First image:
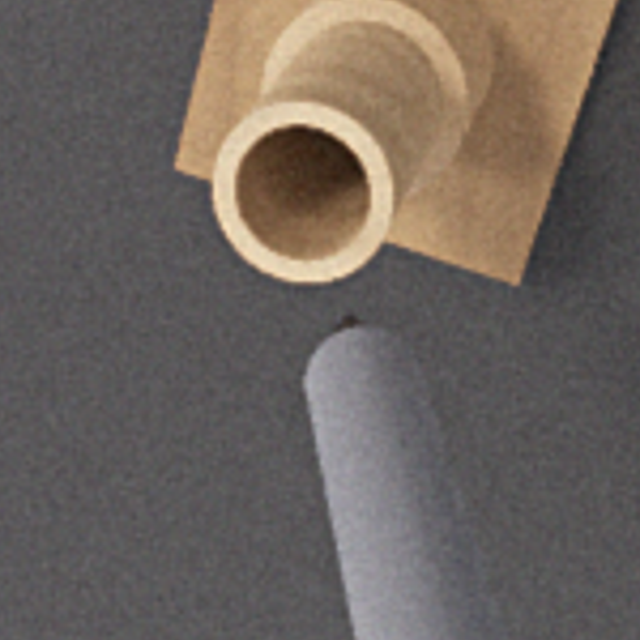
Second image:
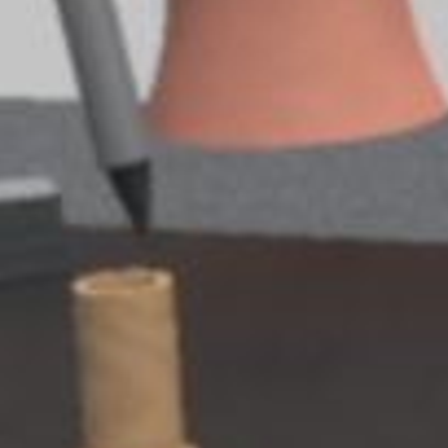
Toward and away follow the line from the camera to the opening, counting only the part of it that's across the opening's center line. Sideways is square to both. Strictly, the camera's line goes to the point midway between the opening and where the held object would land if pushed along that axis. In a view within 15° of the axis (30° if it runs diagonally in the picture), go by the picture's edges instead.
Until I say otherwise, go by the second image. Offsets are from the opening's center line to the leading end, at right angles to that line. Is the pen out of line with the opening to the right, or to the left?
right
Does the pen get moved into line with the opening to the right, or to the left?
left
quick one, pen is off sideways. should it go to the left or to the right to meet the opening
to the left
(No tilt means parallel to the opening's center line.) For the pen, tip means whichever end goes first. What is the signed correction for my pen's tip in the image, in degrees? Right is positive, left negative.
-10°
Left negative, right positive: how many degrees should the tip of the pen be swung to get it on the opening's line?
-10°
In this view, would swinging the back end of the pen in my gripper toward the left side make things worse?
Yes
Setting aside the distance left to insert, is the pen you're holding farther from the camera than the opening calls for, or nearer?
Farther
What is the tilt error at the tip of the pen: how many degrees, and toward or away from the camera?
12° toward the camera
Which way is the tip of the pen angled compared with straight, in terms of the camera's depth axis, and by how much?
Toward the camera, 12°
